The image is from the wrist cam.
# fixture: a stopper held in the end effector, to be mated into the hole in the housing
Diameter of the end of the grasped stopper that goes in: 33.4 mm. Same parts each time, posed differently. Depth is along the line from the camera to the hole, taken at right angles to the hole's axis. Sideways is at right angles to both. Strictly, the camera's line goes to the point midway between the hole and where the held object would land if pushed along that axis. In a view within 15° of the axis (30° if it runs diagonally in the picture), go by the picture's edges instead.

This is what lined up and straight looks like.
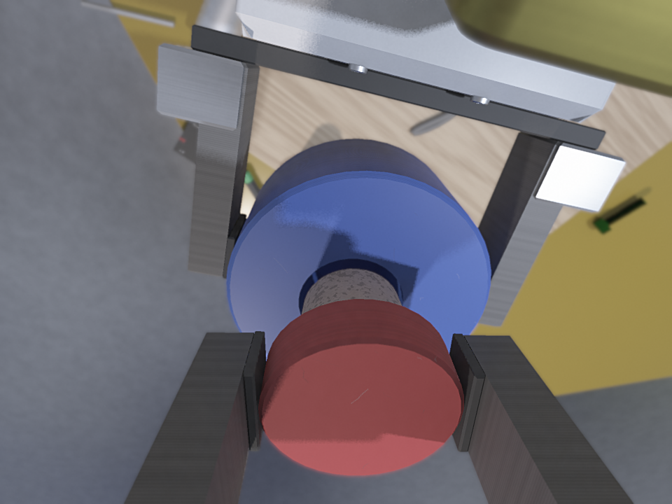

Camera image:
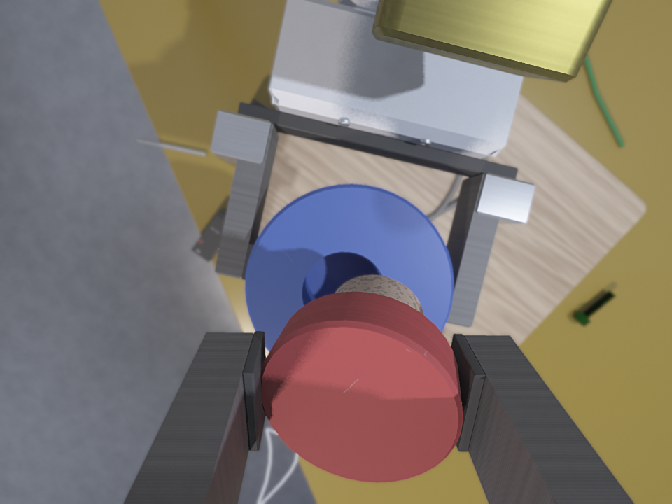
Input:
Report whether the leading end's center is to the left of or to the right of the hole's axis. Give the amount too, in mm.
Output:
Right, 8.3 mm
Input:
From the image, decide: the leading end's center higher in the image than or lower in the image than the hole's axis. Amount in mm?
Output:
Higher, 0.3 mm
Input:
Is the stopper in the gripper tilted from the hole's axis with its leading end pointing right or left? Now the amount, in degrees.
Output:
Right, 14 deg
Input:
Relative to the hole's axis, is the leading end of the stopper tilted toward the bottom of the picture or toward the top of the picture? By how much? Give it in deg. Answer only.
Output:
Up, 15 deg
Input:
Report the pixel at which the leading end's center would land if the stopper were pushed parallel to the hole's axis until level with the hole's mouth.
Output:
(364, 292)

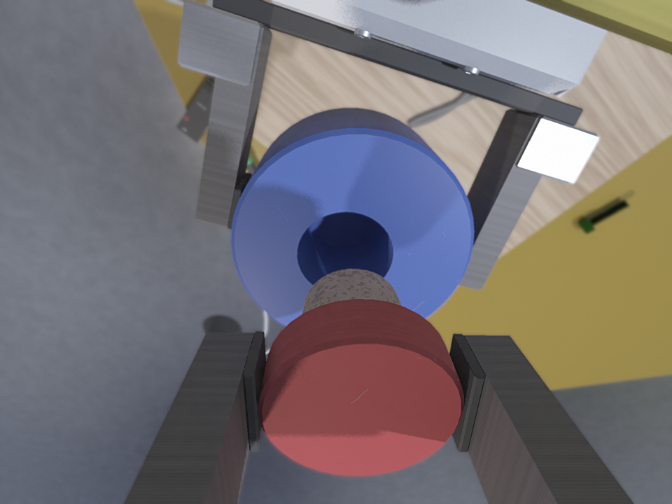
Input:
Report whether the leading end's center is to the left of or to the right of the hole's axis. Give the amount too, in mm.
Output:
Right, 0.7 mm
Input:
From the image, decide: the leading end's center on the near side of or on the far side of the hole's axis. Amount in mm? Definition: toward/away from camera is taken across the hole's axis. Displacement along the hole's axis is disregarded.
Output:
Far side, 8.1 mm
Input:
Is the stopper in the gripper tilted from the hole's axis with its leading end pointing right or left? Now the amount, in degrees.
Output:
0 deg
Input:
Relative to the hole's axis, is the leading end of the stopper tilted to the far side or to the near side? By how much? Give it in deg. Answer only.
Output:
0 deg
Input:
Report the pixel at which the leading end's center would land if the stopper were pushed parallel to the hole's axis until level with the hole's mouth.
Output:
(348, 275)

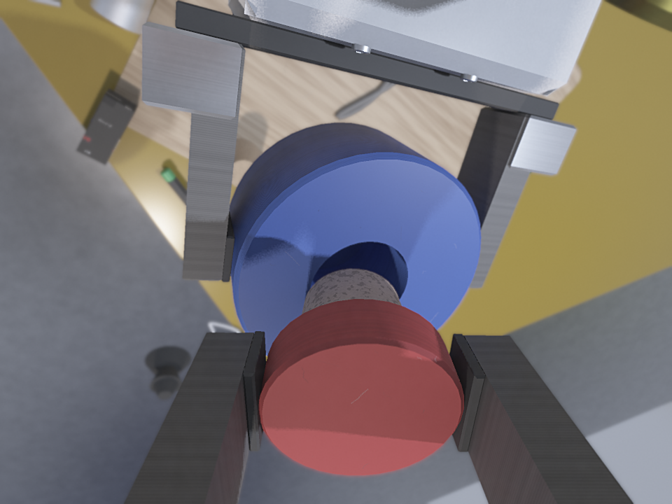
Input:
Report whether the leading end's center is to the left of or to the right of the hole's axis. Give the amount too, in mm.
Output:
Left, 5.9 mm
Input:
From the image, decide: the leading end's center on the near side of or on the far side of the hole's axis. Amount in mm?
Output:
Far side, 1.7 mm
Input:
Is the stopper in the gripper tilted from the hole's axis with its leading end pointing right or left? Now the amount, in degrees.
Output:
Right, 13 deg
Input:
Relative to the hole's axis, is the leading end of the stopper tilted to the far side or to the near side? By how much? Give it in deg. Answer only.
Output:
Far side, 8 deg
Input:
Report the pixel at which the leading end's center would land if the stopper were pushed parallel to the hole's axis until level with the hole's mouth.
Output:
(346, 299)
